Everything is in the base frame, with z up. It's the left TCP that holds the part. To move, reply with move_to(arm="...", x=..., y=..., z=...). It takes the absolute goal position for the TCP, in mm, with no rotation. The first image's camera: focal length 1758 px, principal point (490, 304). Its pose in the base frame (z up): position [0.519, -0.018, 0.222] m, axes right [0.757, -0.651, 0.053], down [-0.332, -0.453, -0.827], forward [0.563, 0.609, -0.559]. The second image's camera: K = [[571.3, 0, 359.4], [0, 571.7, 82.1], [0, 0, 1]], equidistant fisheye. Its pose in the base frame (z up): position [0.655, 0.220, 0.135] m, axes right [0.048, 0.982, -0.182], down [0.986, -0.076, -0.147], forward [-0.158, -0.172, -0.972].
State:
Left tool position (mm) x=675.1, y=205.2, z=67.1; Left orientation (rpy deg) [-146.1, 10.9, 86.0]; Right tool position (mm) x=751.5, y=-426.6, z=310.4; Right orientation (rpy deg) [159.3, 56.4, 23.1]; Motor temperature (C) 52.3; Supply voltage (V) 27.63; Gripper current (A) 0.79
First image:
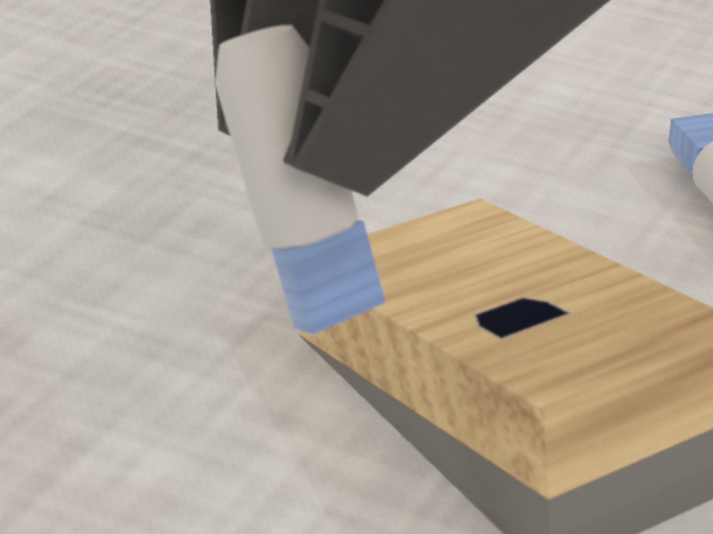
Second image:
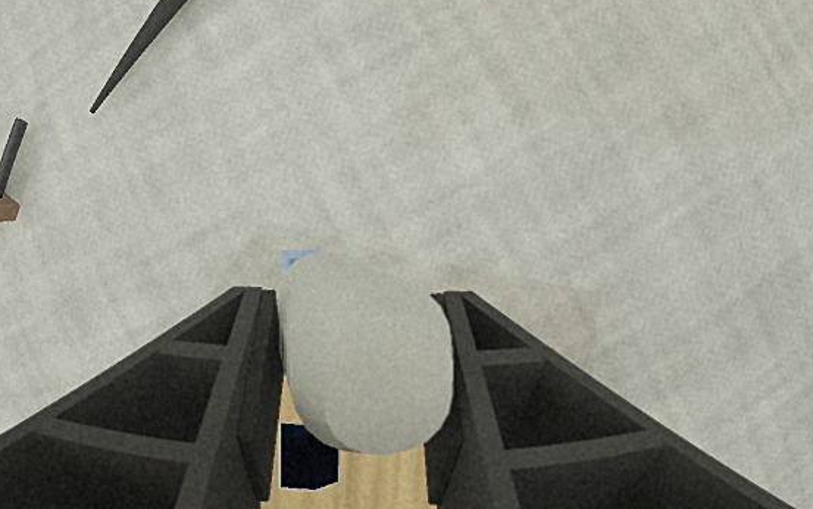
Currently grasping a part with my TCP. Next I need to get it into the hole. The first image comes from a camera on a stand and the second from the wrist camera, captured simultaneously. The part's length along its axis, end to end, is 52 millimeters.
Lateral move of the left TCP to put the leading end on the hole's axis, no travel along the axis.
move_to(arm="left", x=714.5, y=200.9, z=67.2)
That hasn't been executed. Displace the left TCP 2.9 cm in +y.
move_to(arm="left", x=675.1, y=234.2, z=67.1)
